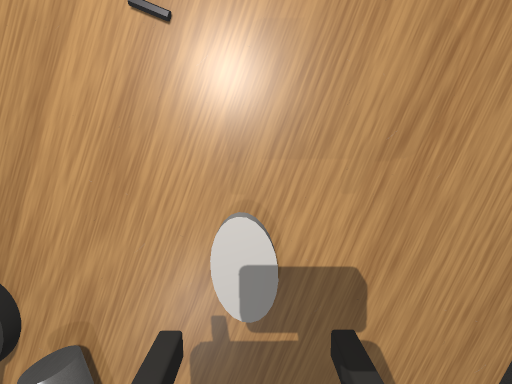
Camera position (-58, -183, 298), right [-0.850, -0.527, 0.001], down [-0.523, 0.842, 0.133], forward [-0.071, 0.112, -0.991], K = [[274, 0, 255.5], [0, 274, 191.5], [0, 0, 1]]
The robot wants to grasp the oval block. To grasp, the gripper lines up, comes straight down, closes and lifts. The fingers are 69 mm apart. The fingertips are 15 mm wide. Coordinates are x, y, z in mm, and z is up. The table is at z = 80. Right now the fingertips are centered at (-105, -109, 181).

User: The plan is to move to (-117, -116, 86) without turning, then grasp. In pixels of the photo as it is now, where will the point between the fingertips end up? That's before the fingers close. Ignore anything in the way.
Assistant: (273, 263)

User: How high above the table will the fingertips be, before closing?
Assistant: 6 mm

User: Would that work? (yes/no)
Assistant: no
